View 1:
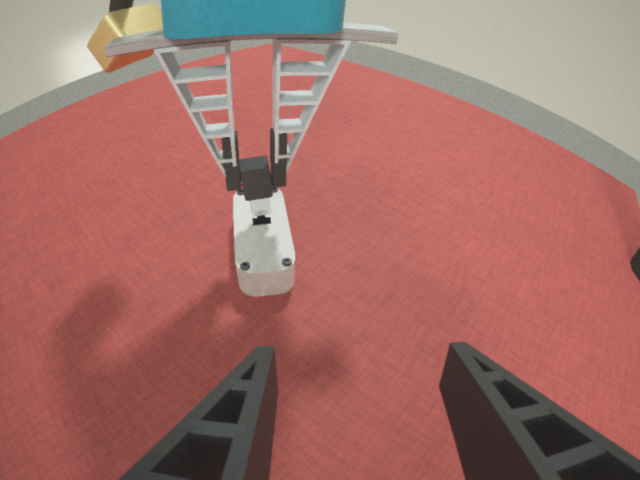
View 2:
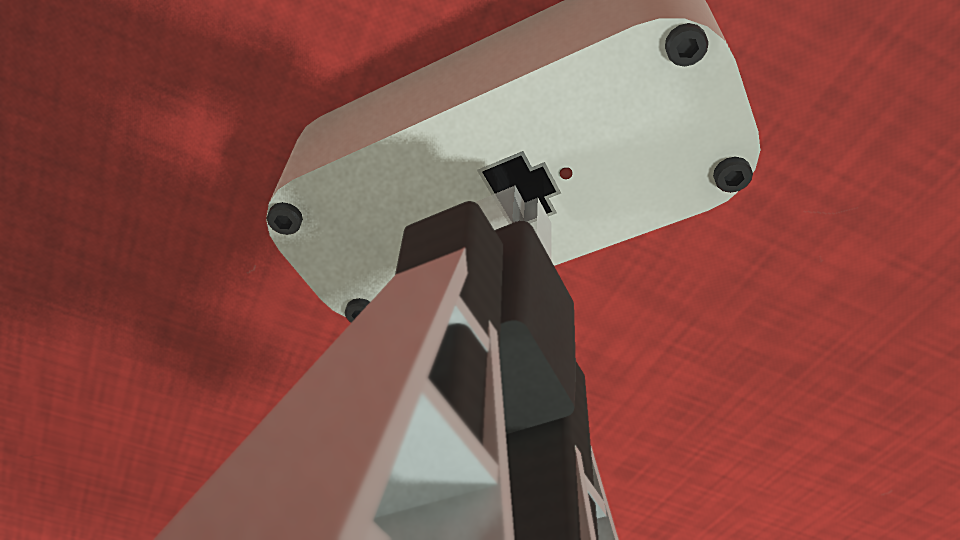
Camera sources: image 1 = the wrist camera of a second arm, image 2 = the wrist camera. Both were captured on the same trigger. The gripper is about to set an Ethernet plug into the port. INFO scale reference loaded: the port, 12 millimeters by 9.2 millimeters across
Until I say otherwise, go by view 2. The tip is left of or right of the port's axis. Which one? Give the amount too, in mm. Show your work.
Tip at [512, 222], port at [517, 191]
Gap along the axis ≈ 7.9 mm
Pushed straight in, it lands at [512, 193]
Its miss has a component of 4.7 px left
Scale that way ≈ 6.16 px/mm
Offset = 4.7 / 6.16 = 0.8 mm
Answer: 0.8 mm left
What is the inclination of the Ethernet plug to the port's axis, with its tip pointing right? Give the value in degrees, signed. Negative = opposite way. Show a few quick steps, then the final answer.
Tip at [512, 222]
30 mm back along its center line: [501, 350]
If it were straight, that would be at [509, 364]
The difference has a component of 8.8 px left
At about 8.08 px/mm, that's 8.8 / 8.08 = 1.1 mm
Its back end leans asin(1.1 / 30) = 2° that way, so its tip points right
Answer: 2
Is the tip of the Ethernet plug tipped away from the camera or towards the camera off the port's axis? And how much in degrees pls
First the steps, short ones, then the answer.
If it were straight, the Ethernet plug would be seen about 36° from end-on
It's seen about 32° from end-on
Its back end leans 36 - 32 = 4° towards the camera, so its tip points away from the camera
Answer: 4° away
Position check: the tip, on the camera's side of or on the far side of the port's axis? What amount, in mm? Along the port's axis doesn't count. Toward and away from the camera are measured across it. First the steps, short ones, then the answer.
View 2: tip at [512, 222], port at [517, 191]
View 1: tip at [261, 212], port at [261, 220]
Let g be the gap along the axis, d the offset away from view 2's camera, and s the offset to the right in view 2
s ≈ -0.8 mm
In view 2 it looks 4.7 mm out along the axis: 0.56 g + 0.83 d = 4.7
In view 1 it looks 5.4 mm out along the axis: 0.76 g - 0.26 d + 0.6 s = 5.4
Solving: g = 7.9 mm, d = 0.4 mm
Answer: 0.4 mm to the far side
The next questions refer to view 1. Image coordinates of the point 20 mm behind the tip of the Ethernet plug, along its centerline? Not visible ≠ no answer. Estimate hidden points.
[257, 186]
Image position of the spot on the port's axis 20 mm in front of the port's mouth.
[260, 195]
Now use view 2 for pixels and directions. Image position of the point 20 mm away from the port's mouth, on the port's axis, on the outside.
[516, 270]
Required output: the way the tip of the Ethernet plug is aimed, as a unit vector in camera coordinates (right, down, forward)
[0.08, -0.58, 0.81]
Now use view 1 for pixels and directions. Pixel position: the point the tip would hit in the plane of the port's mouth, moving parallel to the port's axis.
[261, 221]
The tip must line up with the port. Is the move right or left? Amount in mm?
0.0 mm
